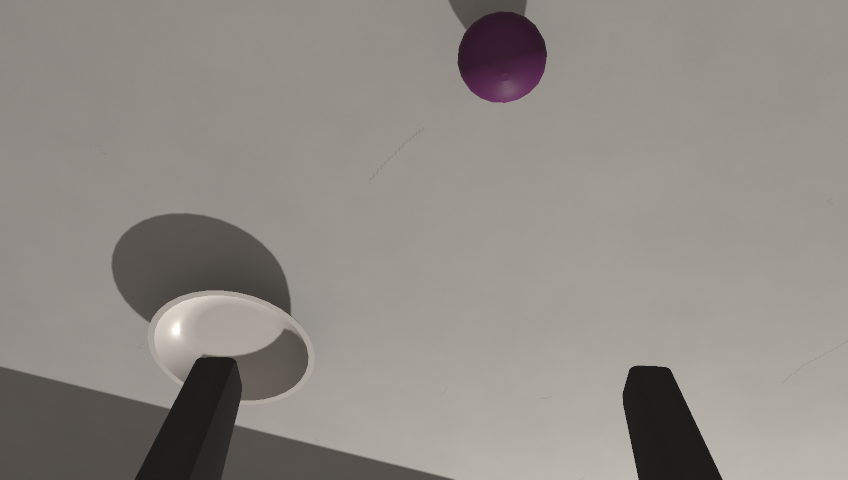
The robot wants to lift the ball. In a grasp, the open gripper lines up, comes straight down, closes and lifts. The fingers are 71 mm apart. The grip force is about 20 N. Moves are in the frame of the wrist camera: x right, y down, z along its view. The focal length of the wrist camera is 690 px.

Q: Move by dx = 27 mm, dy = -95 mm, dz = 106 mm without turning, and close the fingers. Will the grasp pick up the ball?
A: Yes.

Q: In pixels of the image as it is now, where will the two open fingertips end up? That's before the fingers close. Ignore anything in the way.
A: [403, 34] and [613, 36]

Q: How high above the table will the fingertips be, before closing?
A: 10 mm
